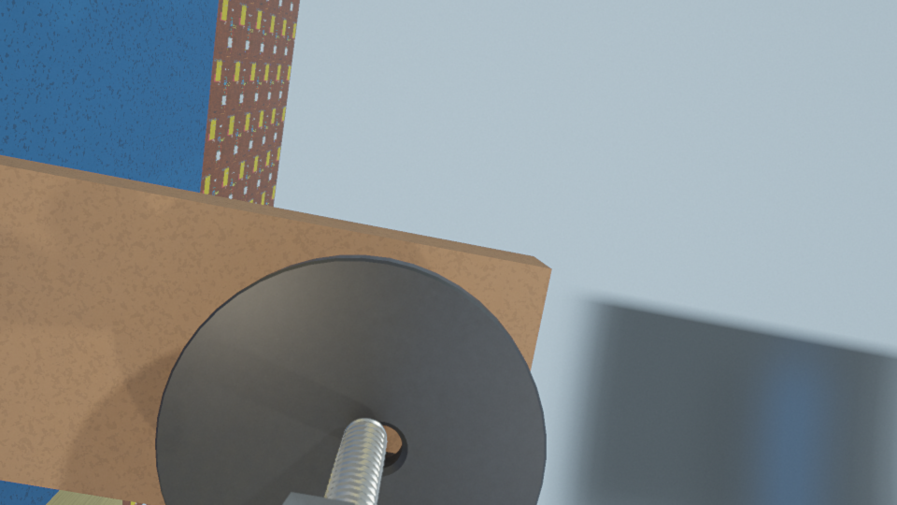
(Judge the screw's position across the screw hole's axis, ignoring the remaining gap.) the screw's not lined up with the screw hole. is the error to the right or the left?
to the left
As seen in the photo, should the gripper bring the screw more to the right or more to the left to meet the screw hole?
It should bring it more to the right.
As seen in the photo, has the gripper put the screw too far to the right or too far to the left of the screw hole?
It has put it too far to the left.
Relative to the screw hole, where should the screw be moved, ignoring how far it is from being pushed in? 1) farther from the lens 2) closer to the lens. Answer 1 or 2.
1
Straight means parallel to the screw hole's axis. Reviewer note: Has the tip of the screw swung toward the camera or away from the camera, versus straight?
The tip has swung 7° toward the camera.
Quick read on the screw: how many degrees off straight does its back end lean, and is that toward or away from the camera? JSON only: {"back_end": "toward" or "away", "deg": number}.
{"back_end": "away", "deg": 7}
